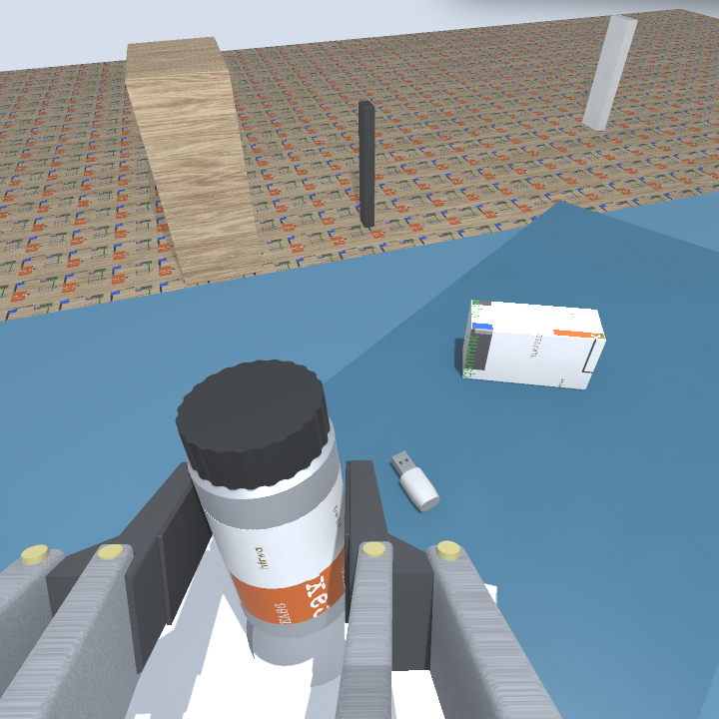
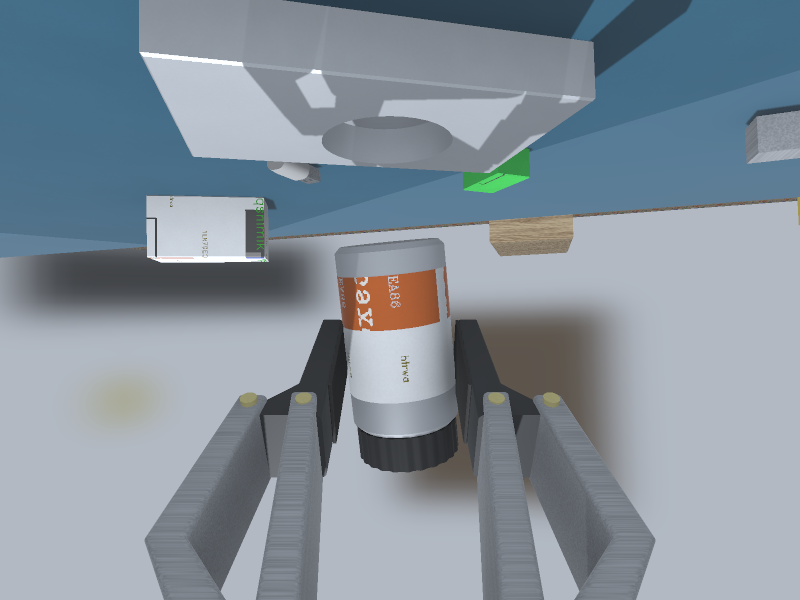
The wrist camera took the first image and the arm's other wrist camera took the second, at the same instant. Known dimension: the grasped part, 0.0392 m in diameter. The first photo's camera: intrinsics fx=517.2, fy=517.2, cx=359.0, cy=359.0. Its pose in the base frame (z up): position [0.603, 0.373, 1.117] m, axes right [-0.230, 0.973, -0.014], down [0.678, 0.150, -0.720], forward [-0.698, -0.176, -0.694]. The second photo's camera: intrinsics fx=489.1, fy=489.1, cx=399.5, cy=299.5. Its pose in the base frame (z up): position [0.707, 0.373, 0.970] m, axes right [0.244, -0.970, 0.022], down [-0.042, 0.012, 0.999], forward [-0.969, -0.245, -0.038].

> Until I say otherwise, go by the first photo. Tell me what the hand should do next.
Swing the grasped part's back end 11 degrees closer to the camera, pivoting on its leading end. Then push it straight in.
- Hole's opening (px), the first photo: (308, 617)
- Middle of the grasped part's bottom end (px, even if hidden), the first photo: (299, 583)
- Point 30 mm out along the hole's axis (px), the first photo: (300, 585)
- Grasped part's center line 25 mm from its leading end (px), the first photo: (286, 535)
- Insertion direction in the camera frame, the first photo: [0.01, 0.72, 0.69]
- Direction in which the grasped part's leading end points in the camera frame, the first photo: [0.09, 0.83, 0.55]
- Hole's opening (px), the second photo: (387, 143)
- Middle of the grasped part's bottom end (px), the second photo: (388, 242)
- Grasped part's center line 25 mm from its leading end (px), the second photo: (395, 311)
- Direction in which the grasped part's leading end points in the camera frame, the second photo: [-0.10, -0.99, -0.14]
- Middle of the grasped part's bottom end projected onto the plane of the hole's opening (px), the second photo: (386, 140)
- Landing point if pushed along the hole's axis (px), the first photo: (308, 623)

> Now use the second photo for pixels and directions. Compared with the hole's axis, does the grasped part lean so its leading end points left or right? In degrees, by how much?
5 degrees left

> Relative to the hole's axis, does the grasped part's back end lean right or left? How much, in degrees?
5 degrees right
